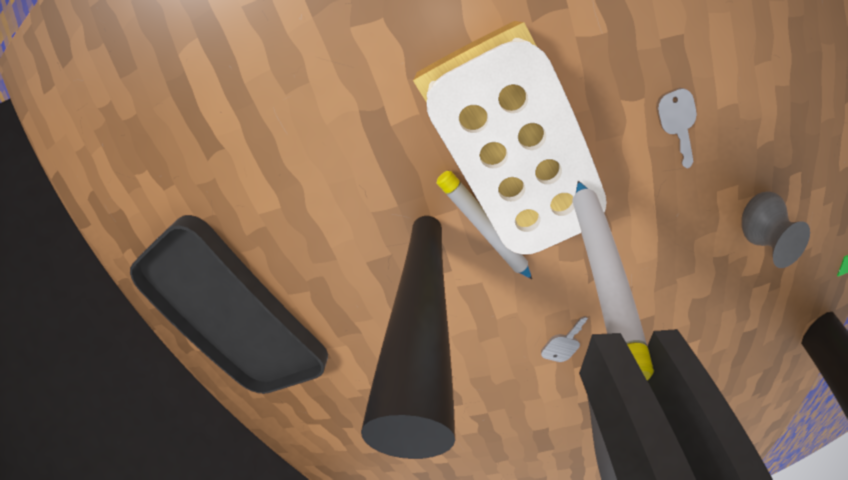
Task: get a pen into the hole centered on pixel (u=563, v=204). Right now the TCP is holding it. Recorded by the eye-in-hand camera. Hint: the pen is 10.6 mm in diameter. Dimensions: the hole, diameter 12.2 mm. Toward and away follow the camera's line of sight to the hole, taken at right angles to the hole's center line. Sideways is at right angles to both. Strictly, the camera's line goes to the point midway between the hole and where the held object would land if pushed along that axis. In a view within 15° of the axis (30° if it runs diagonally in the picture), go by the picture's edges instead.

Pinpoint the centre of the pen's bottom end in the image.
(578, 181)

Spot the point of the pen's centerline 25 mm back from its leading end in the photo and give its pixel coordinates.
(591, 218)

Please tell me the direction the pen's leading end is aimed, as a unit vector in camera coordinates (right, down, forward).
[0.10, -0.67, 0.73]

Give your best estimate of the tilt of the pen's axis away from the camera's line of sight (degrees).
36

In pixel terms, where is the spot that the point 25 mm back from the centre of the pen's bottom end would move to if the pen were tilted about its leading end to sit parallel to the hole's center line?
(596, 209)

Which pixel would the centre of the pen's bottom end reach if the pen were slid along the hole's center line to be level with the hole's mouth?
(575, 176)

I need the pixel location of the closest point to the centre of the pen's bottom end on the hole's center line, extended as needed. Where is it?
(565, 209)

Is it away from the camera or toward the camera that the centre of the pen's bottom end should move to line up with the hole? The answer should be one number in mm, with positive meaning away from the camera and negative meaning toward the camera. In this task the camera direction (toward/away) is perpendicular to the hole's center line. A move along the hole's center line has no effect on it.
9

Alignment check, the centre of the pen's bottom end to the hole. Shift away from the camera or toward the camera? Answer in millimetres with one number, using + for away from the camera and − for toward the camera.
9

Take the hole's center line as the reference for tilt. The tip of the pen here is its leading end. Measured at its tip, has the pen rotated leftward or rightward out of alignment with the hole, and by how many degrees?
Rightward, 8°

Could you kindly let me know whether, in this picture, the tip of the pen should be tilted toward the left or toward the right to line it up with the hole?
The tip should be tilted toward the left.

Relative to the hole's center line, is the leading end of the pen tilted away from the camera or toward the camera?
toward

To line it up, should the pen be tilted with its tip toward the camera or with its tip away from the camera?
Tilt it 6° with its tip away from the camera.

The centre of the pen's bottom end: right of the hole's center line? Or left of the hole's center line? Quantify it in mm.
11 mm right
